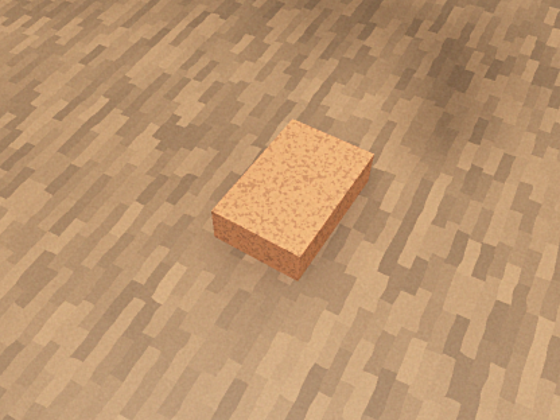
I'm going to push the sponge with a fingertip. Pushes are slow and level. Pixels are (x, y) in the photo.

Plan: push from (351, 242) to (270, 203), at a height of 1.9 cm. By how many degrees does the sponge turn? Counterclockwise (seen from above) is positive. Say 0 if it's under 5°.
-28
